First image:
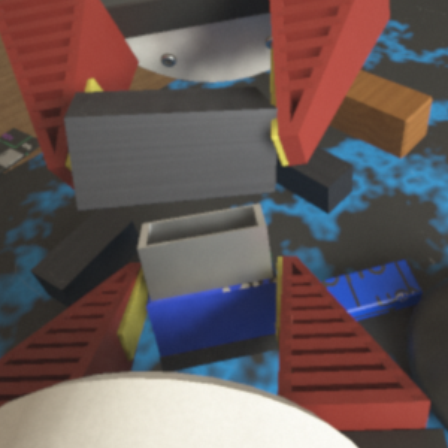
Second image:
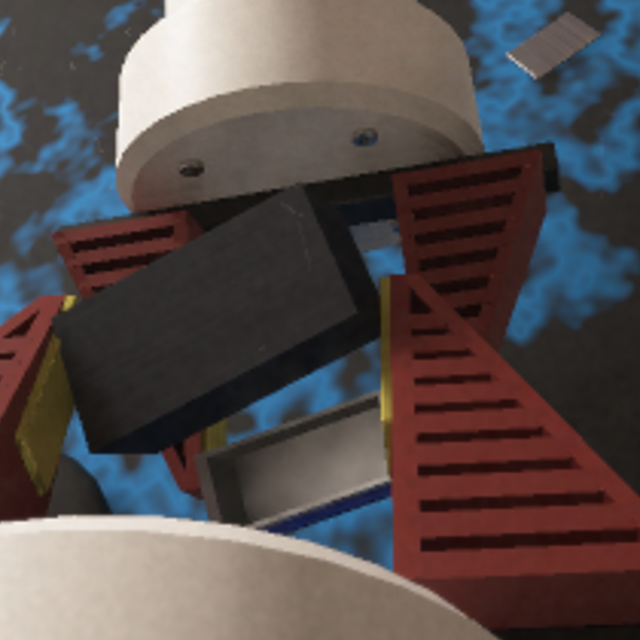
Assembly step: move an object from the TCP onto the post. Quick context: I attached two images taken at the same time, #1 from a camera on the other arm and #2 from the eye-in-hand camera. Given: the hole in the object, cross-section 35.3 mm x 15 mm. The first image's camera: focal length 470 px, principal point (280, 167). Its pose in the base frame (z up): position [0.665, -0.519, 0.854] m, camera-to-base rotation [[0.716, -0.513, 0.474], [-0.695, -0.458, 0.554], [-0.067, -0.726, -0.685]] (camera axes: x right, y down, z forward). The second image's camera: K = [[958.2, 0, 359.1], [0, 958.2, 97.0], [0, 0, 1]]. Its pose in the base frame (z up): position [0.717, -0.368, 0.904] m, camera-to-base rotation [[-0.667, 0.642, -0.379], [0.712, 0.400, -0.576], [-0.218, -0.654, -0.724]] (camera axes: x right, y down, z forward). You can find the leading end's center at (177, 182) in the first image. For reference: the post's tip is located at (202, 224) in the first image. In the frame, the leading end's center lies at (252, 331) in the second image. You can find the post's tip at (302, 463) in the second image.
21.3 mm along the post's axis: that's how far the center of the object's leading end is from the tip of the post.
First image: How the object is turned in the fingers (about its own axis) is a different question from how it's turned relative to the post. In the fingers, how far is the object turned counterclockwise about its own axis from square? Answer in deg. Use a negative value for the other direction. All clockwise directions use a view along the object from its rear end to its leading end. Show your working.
Across its leading end, its midline runs from (82, 190) to (263, 175)
Square in the fingers, that would run from (92, 176) to (265, 189)
So it's rolled about 22° counterclockwise
Final answer: +22
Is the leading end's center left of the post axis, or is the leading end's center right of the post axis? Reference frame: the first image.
Left
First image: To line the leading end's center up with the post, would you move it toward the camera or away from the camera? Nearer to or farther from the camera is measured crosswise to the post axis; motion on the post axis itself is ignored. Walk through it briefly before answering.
Leading end at (177, 182), post at (202, 224)
Gap along the axis ≈ 21.3 mm
Pushed straight on, it lands at (194, 262)
Its miss has a component of 35.1 px toward the camera
Scale that way ≈ 1.96 px/mm
Offset = 35.1 / 1.96 = 17.9 mm
Final answer: Away
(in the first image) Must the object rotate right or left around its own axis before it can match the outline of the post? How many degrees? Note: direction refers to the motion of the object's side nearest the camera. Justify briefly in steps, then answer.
Across its leading end, its midline runs from (82, 190) to (263, 175)
Matched to the post, that would run from (84, 186) to (265, 179)
So it's rolled about 6° right
Final answer: Left, 6°
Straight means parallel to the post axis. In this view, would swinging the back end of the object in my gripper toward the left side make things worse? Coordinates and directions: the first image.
No
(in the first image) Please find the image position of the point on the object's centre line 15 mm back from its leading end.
(174, 117)
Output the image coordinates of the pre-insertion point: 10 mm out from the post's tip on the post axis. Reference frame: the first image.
(196, 192)
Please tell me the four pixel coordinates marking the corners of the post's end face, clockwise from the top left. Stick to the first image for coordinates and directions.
(142, 223), (259, 203), (266, 225), (137, 248)
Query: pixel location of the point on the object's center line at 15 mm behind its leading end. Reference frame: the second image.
(209, 319)
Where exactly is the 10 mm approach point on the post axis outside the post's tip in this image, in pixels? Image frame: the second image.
(288, 462)
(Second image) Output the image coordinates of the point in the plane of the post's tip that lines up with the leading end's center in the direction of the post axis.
(283, 349)
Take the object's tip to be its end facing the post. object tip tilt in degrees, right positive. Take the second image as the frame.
8
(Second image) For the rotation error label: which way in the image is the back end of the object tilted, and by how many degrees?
Left, 8°
